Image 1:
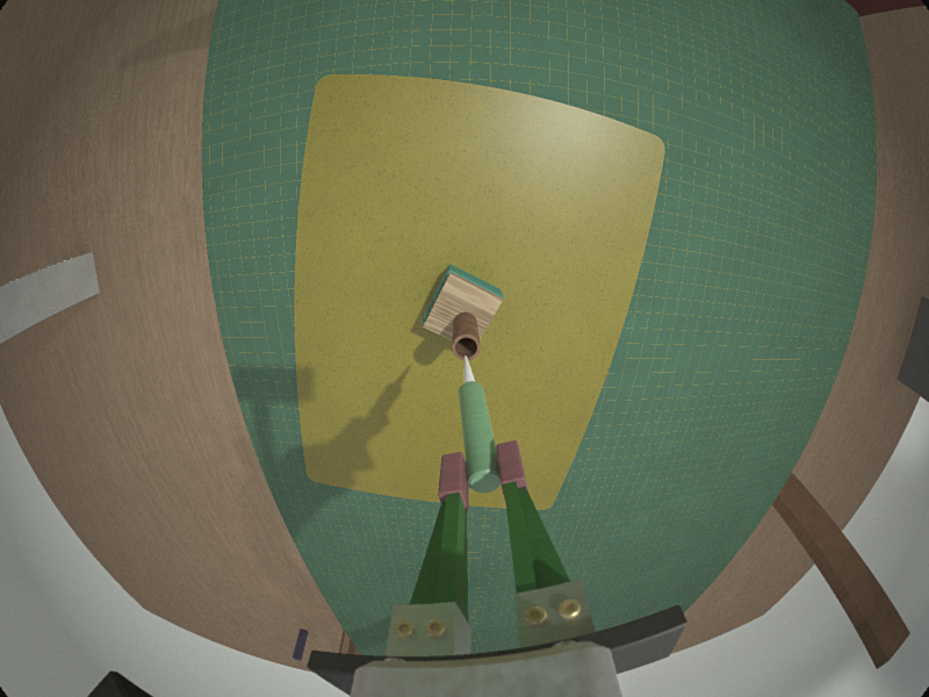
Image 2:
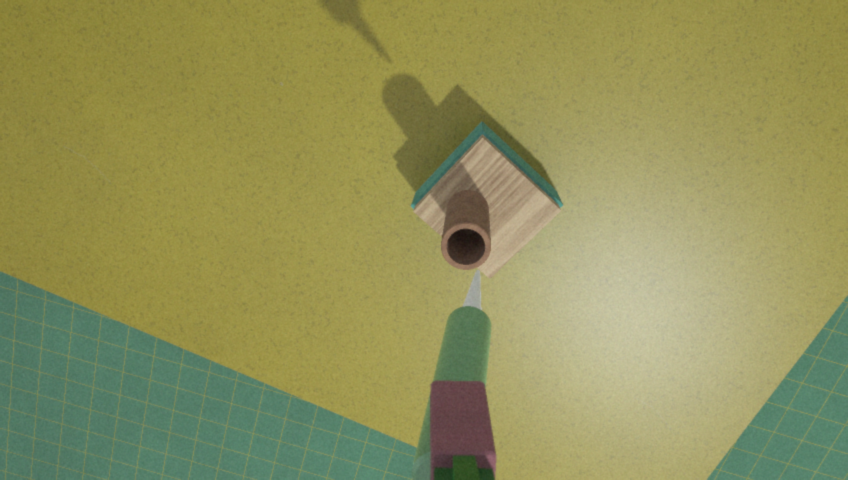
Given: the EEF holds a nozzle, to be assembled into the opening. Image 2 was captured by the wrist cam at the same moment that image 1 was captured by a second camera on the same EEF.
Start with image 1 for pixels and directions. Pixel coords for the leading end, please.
(465, 356)
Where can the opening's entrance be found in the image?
(466, 347)
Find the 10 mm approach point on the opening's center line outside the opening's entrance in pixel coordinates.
(466, 353)
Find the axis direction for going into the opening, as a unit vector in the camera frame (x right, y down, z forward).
[-0.01, -0.40, 0.92]
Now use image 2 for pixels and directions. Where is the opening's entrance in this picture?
(465, 246)
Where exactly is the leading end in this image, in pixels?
(478, 271)
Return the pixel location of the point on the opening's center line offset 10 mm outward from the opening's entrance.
(465, 255)
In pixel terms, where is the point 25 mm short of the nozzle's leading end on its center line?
(472, 303)
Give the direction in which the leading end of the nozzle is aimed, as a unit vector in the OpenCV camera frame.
[0.15, -0.37, 0.92]
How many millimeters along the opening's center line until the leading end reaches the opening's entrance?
25.5 mm
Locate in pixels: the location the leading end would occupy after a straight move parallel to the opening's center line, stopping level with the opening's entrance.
(477, 247)
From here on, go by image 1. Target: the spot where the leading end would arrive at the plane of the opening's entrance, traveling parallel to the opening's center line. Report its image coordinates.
(464, 341)
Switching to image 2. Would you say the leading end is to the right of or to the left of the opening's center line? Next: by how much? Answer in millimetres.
4.9 mm right
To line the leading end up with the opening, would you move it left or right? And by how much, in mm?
4.9 mm left
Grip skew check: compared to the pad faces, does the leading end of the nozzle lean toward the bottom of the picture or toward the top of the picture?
Up
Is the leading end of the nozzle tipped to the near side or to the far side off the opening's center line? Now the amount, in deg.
2 deg to the near side
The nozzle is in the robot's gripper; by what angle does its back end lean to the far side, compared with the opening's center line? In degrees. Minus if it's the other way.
2
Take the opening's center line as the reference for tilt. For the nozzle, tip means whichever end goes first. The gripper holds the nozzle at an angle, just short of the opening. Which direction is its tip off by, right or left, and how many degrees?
Right, 4 degrees
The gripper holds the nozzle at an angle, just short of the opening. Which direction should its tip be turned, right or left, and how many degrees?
Left, 4 degrees
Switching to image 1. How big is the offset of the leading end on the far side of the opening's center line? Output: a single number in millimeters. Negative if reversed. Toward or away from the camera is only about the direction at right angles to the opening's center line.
-4.8
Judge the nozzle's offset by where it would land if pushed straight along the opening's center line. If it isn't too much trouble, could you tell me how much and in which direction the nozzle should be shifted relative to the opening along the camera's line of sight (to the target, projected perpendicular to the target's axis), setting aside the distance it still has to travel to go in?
4.8 mm away from the camera
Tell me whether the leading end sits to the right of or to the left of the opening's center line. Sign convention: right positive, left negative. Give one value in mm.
-0.8
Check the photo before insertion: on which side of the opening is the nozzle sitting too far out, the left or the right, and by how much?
The left, 0.8 mm
